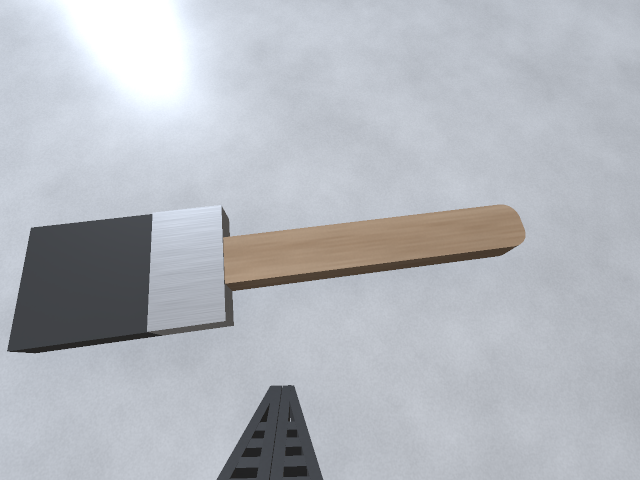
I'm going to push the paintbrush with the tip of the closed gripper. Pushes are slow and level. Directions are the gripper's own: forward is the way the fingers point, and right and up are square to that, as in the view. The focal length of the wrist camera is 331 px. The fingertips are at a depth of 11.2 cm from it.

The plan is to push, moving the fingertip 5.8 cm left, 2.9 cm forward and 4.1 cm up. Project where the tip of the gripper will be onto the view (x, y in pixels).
[135, 253]

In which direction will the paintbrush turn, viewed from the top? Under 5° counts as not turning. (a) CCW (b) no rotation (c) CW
c
